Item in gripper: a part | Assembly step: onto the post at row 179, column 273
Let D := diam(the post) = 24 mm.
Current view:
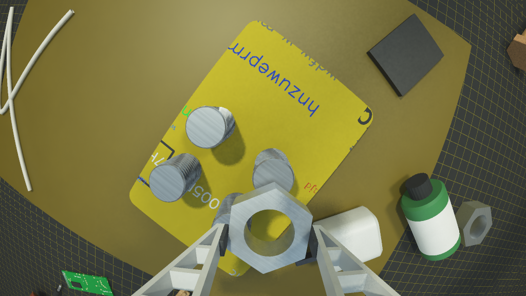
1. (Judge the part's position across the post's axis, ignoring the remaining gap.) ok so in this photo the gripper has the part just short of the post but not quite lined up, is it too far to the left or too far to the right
too far to the left
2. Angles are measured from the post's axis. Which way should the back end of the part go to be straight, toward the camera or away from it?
Away from the camera, by 7°.
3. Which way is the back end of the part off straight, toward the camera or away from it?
Toward the camera, by 7°.
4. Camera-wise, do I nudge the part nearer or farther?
nearer
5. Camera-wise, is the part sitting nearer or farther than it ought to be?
farther
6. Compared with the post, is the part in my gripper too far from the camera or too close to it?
It's too far from the camera.
